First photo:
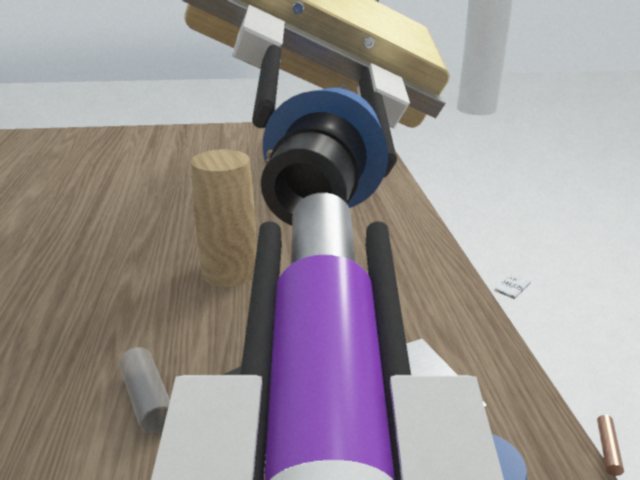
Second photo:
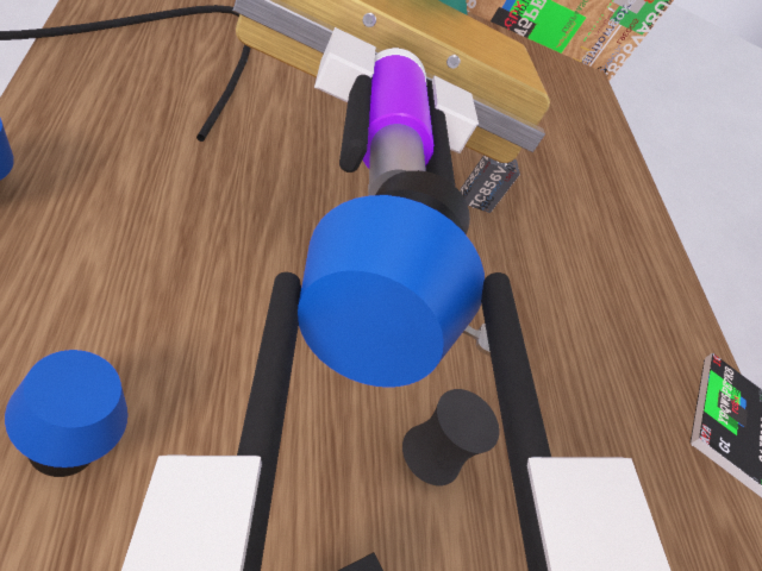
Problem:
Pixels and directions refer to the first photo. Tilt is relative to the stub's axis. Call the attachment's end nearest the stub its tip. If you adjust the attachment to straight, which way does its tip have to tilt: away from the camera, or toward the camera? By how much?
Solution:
Away from the camera, 7 degrees
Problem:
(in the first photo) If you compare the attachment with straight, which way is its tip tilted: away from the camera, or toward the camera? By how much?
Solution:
Toward the camera, 7 degrees
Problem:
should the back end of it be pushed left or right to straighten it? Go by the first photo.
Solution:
left
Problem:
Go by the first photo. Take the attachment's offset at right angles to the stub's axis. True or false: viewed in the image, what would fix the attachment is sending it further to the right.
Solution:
True
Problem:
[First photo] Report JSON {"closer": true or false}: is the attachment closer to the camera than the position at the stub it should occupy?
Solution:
{"closer": true}
